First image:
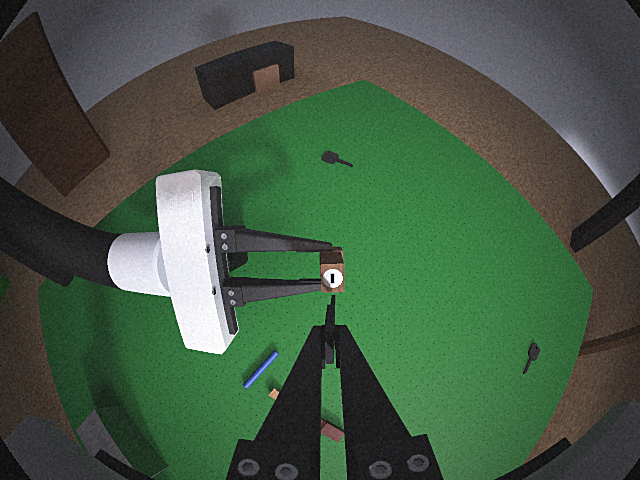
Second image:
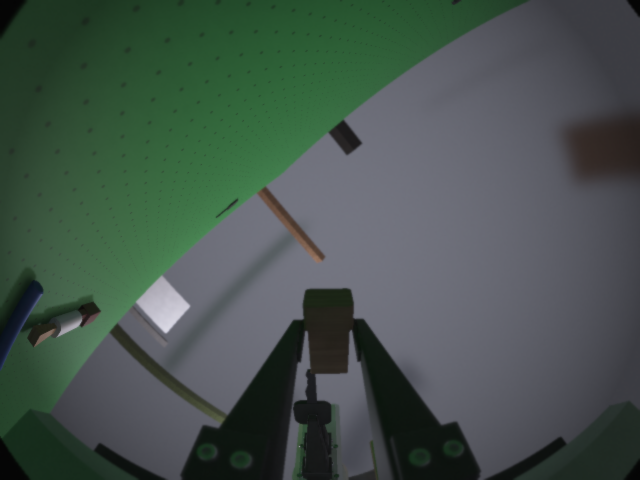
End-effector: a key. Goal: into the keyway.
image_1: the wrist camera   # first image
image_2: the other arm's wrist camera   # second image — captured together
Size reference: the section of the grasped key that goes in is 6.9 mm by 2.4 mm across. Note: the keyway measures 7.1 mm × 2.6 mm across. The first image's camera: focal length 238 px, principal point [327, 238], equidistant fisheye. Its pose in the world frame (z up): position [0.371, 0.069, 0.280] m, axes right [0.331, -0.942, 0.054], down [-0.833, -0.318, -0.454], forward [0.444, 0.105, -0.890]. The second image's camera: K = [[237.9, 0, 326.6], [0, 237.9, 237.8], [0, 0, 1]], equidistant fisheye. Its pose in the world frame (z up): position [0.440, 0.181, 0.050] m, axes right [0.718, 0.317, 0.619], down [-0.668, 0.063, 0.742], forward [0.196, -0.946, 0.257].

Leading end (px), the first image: [333, 297]
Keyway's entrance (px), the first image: [332, 278]
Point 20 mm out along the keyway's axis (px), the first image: [333, 290]
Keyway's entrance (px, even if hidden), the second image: [329, 364]
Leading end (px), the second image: [309, 370]
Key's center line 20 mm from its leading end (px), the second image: [310, 393]
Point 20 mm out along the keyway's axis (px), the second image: [329, 386]
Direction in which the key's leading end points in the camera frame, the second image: [-0.02, -0.98, -0.18]
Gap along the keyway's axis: 5.5 mm
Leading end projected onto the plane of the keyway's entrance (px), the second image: [308, 363]
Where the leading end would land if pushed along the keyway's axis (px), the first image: [333, 294]
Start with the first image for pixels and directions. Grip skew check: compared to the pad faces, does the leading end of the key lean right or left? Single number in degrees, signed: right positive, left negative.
3.7
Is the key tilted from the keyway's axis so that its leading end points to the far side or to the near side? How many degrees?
0.3 deg to the far side
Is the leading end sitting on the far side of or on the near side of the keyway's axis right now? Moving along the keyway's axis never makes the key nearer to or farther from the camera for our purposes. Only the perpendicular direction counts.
Far side
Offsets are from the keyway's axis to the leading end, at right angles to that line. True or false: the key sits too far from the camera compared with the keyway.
True
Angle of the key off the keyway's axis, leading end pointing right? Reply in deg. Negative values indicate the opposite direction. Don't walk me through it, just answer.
3.7
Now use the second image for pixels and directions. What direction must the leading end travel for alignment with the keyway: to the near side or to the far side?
Near side
